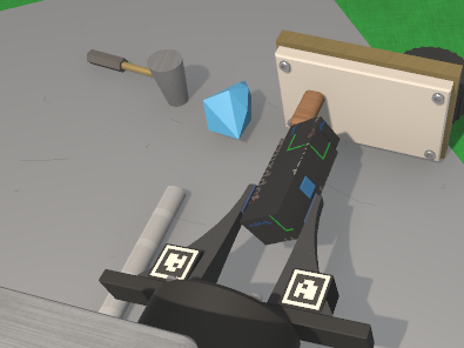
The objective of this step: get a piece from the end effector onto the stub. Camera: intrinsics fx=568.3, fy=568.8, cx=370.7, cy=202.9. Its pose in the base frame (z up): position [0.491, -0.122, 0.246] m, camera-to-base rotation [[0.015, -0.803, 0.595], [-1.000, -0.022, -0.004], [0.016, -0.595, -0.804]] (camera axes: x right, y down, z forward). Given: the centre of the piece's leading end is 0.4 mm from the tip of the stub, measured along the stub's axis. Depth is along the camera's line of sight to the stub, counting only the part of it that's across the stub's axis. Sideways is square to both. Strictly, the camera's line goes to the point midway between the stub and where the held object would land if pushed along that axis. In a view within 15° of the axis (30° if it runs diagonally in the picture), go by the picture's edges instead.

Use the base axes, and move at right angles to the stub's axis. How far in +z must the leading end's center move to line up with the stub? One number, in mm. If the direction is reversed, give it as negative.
1
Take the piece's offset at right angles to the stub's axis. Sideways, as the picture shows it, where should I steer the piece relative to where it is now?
Further left
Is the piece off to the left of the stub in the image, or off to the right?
It's off to the right.
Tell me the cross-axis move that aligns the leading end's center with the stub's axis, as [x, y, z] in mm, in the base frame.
[2.3, 8.3, 1.0]
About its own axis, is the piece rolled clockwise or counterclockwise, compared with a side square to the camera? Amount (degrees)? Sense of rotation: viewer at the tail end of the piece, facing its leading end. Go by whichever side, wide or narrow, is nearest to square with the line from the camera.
34.3° clockwise
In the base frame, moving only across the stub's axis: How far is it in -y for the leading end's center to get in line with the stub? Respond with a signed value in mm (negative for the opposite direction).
-8
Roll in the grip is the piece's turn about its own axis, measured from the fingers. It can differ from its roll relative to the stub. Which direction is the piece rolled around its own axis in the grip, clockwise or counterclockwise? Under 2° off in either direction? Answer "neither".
Counterclockwise
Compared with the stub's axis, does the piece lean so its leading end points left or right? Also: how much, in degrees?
0.9° left
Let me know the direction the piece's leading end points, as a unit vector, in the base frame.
[0.97, -0.25, 0.00]
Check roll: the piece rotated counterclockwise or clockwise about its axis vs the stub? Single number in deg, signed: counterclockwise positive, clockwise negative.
35.7
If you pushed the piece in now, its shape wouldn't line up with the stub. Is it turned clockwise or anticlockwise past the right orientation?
It's turned anticlockwise past it.
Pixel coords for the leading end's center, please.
(315, 132)
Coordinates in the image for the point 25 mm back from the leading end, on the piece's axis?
(298, 169)
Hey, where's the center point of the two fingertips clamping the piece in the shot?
(286, 192)
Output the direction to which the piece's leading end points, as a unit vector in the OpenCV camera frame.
[0.26, -0.77, 0.58]
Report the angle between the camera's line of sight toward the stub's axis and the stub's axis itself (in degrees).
50.8
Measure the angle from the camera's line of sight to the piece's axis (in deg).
50.3
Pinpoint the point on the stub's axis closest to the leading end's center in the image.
(299, 127)
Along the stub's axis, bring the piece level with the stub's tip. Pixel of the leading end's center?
(315, 132)
